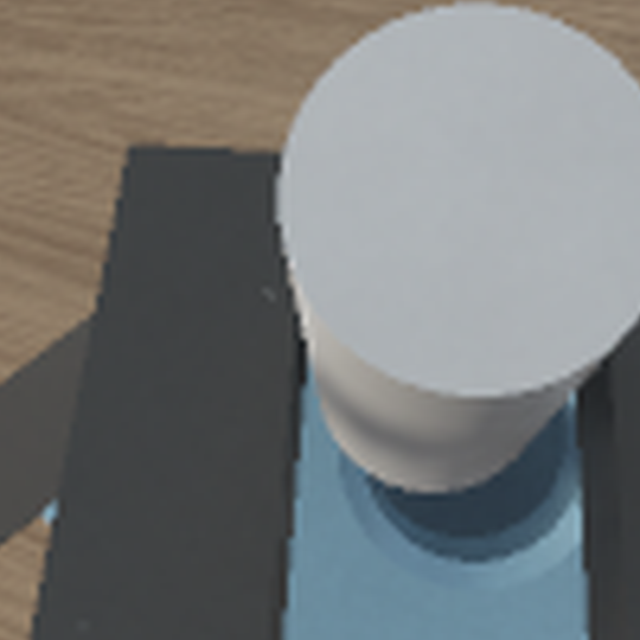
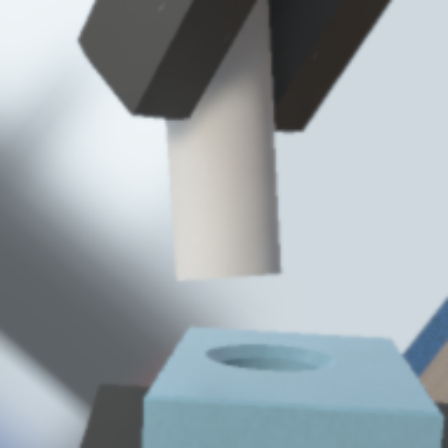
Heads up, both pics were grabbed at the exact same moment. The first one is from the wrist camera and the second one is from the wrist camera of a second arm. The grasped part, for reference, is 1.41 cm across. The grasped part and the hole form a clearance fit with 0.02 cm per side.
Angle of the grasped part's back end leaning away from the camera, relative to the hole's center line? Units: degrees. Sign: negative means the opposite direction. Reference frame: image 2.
+5
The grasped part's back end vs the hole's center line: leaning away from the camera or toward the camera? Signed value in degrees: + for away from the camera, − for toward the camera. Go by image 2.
+5
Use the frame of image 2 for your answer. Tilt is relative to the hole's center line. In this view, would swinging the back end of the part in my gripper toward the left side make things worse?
Yes
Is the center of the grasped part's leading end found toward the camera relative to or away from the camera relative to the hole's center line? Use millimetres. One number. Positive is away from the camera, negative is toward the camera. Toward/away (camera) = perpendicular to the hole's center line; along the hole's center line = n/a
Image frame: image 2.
+1.0
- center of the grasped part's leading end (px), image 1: (432, 376)
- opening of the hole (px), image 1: (474, 453)
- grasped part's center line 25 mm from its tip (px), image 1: (445, 326)
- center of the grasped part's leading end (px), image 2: (228, 276)
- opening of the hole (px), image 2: (270, 356)
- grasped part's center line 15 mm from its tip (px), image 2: (222, 161)
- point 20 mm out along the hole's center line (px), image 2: (279, 206)
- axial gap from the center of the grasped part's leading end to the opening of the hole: 10.4 mm
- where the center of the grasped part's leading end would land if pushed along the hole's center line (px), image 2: (225, 353)
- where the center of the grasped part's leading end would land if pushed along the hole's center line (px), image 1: (428, 369)
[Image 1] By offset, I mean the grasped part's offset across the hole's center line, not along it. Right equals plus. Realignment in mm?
3.0 mm
